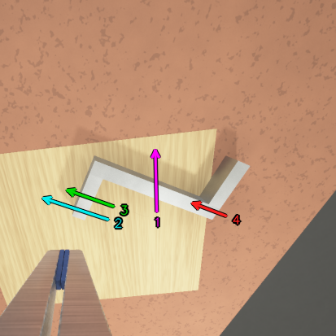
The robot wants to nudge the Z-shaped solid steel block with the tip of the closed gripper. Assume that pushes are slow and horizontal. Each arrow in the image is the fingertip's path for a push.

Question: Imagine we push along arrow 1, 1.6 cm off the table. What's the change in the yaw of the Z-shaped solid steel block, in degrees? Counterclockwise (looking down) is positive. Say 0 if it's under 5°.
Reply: 21
